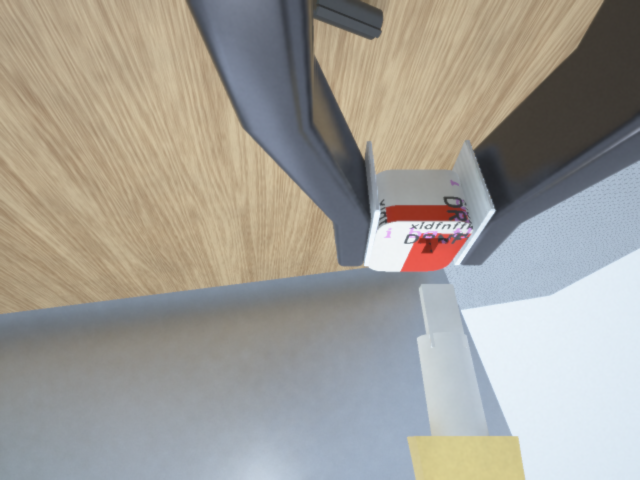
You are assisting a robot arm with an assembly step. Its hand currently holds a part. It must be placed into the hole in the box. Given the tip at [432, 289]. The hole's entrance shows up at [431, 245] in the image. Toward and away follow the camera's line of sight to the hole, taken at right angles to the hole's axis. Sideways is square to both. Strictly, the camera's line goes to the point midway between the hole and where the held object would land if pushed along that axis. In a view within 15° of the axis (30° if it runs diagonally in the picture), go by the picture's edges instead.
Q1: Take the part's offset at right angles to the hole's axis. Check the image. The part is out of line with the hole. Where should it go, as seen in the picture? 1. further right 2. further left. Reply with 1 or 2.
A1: 1
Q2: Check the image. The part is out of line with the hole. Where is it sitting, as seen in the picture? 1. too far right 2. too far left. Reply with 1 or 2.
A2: 2
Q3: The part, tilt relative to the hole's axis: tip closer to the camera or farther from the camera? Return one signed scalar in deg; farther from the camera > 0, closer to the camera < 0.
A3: 0
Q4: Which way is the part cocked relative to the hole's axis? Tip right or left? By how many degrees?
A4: 0°
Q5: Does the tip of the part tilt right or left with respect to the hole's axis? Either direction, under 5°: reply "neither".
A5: neither
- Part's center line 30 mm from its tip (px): [458, 426]
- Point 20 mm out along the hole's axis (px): [445, 319]
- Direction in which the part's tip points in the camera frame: [0.00, -0.85, 0.52]
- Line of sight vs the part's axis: 68°
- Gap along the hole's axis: 0.0120 m
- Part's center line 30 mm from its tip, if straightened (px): [458, 426]
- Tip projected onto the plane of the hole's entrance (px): [424, 248]
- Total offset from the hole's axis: 0.0019 m
